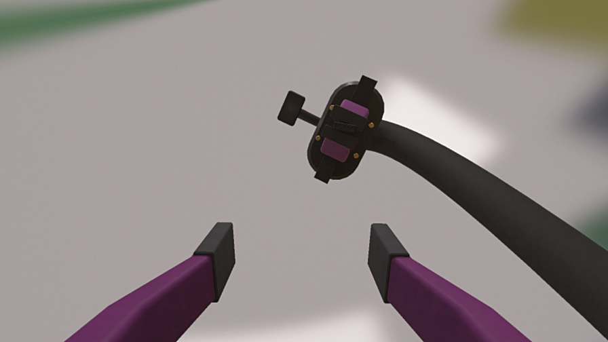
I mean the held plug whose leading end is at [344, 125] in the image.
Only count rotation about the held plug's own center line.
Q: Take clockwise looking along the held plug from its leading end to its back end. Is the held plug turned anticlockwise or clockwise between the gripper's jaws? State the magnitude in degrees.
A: anticlockwise, 14°
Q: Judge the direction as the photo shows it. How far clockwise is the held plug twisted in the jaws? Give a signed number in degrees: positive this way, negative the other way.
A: -14
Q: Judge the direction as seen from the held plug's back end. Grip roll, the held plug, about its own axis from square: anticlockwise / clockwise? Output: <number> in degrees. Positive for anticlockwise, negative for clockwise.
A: -14
